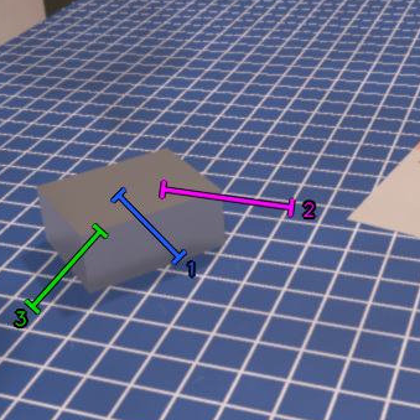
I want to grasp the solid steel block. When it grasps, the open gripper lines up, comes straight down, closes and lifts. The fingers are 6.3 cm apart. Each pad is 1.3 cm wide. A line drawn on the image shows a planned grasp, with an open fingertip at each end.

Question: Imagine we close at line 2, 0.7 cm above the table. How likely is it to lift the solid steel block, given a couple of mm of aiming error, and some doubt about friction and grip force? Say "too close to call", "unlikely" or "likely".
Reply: unlikely
